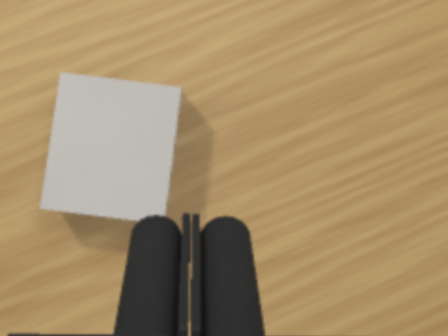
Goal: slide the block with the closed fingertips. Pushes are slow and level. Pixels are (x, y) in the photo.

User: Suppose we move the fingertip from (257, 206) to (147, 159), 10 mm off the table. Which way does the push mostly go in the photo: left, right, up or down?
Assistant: left

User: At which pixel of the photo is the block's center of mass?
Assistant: (115, 146)

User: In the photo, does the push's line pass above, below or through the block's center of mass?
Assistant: Through it

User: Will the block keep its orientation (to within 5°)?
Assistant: Yes.
